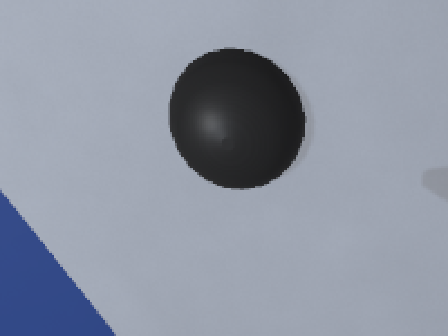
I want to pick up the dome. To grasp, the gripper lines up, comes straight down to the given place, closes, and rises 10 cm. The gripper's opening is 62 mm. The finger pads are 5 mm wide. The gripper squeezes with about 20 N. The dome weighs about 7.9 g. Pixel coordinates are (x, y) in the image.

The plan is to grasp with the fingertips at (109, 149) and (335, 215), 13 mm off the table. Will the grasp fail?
Yes
